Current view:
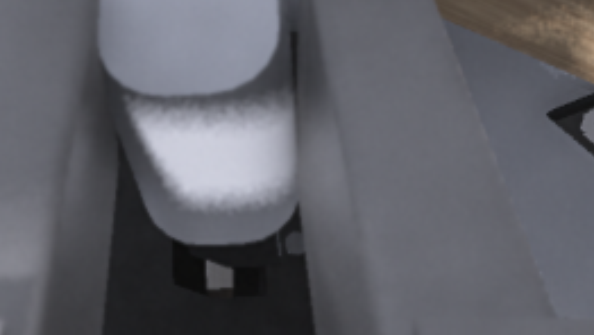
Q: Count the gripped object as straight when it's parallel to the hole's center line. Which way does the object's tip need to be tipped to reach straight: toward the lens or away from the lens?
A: Toward the lens, by 5.2°.
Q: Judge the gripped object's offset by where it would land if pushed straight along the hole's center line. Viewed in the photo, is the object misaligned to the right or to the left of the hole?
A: Right
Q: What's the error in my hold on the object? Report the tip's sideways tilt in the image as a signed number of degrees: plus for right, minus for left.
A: 5.2°
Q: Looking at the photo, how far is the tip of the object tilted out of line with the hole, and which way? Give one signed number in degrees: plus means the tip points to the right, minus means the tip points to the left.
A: 5.2°
